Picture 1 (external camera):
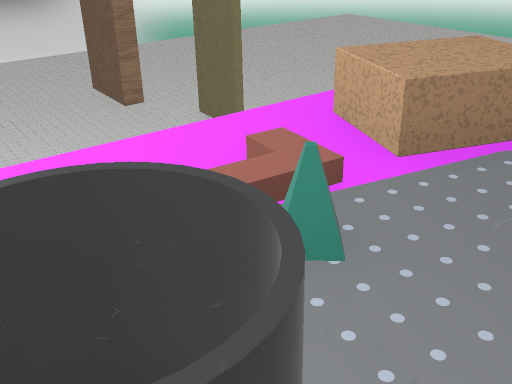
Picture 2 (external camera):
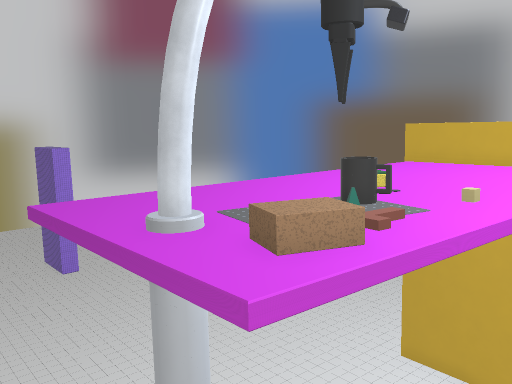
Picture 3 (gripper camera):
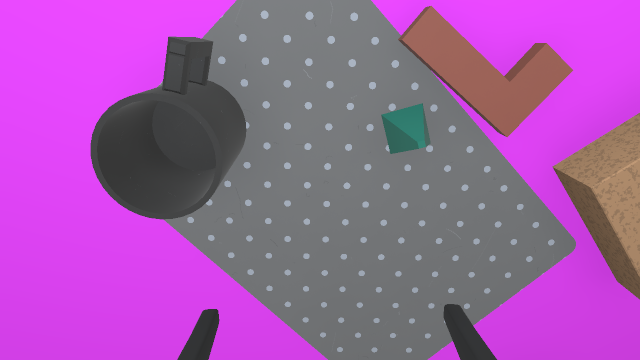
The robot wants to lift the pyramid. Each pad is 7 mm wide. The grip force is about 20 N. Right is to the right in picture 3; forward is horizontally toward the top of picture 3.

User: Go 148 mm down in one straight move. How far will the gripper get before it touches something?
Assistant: All the way
